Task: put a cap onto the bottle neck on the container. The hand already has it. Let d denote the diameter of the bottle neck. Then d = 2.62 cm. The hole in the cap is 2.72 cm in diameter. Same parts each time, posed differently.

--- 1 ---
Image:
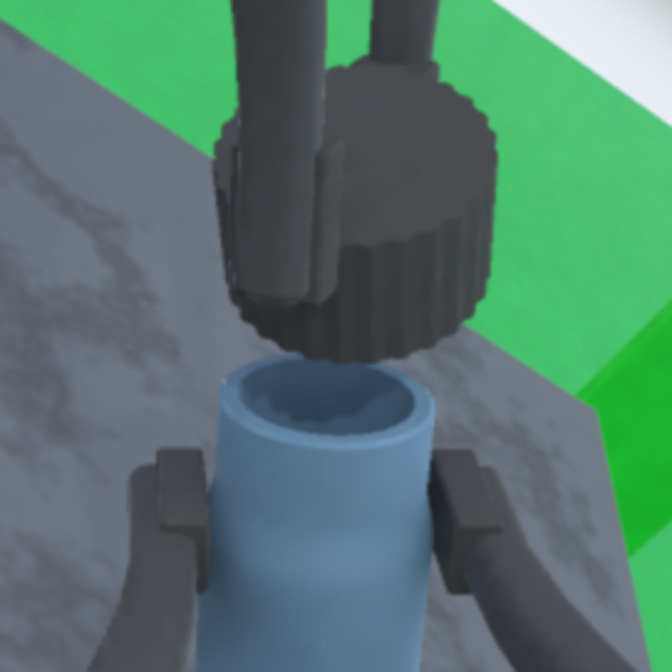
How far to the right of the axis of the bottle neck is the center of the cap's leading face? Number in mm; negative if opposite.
2
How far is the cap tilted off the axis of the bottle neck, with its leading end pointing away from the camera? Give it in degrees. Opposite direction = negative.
24
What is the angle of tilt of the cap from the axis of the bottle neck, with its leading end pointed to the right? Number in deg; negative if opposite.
5
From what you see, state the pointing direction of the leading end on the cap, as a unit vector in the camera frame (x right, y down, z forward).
[0.12, 0.69, 0.72]

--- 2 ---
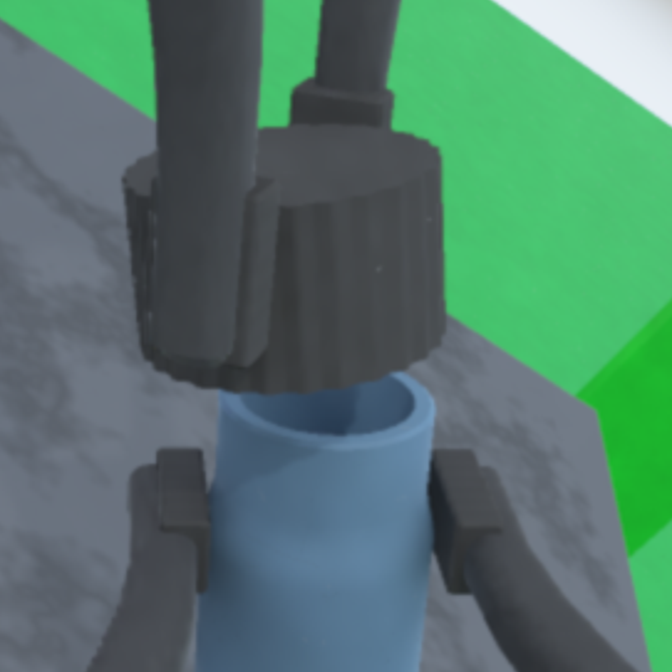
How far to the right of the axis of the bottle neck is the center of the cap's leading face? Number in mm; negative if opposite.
-4
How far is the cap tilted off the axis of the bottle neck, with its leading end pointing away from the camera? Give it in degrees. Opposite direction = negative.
-2
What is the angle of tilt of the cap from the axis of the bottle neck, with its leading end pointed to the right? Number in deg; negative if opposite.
7
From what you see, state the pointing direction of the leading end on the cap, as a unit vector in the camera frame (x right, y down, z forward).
[0.10, 0.93, 0.35]

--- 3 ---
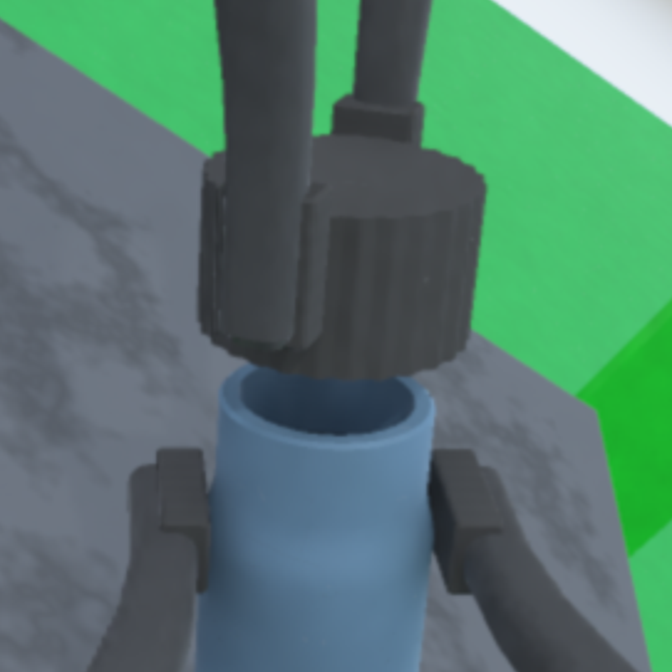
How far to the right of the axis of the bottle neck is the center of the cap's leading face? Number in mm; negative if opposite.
0
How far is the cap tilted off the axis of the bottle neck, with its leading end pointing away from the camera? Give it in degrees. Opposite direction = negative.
0
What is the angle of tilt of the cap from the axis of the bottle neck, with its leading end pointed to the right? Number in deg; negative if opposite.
0
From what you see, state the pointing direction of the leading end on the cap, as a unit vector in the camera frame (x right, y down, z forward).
[-0.02, 0.92, 0.39]

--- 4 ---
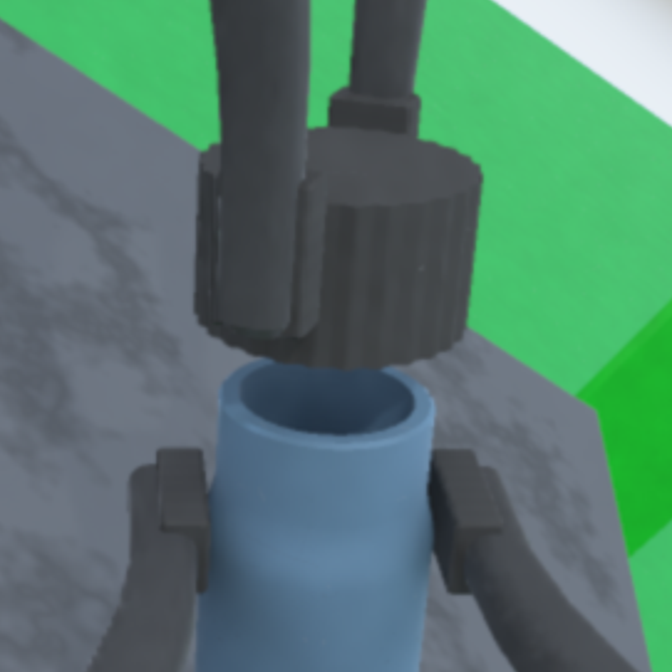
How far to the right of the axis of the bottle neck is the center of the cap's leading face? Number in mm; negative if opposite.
0
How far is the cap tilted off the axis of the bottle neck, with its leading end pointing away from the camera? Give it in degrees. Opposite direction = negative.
-1
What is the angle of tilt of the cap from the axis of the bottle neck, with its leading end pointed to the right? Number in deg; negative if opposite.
0
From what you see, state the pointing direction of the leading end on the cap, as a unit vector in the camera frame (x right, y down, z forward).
[-0.02, 0.92, 0.38]
